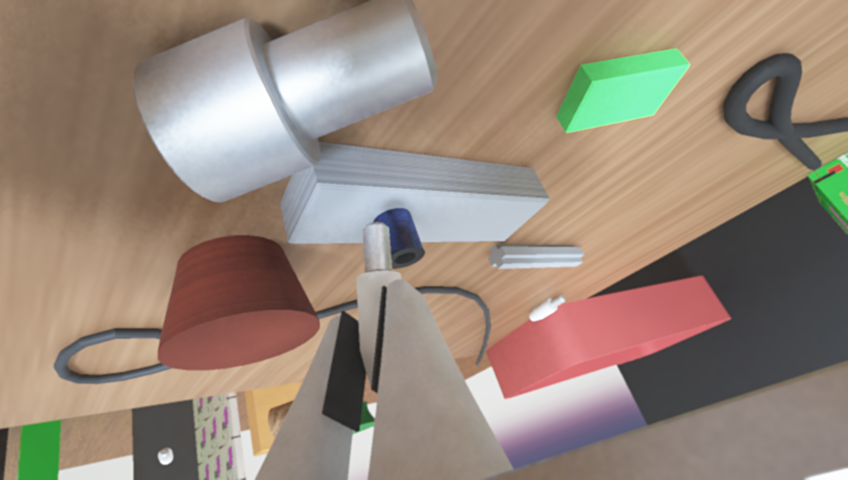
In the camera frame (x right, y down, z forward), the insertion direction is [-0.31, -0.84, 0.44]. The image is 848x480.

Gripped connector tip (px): [375, 225]
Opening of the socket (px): [405, 258]
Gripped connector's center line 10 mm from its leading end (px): [378, 271]
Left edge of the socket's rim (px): [394, 261]
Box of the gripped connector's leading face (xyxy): [366, 222, 384, 228]
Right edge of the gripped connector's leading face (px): [384, 224]
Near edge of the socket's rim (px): [403, 253]
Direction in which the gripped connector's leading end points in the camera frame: [-0.10, -0.94, 0.32]
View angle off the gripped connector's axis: 69°
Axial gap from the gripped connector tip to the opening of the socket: 0.7 mm
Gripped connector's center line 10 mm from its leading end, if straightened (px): [388, 267]
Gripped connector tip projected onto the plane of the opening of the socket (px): [374, 222]

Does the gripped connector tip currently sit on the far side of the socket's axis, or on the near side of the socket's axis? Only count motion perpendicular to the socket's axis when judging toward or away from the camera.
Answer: Near side

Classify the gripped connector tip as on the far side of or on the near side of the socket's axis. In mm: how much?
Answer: 21.8 mm to the near side

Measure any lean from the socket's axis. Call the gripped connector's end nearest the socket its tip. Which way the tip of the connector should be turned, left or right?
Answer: It should be turned to the left.

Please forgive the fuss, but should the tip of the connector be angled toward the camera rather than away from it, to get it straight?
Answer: No

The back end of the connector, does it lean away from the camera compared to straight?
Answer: Yes
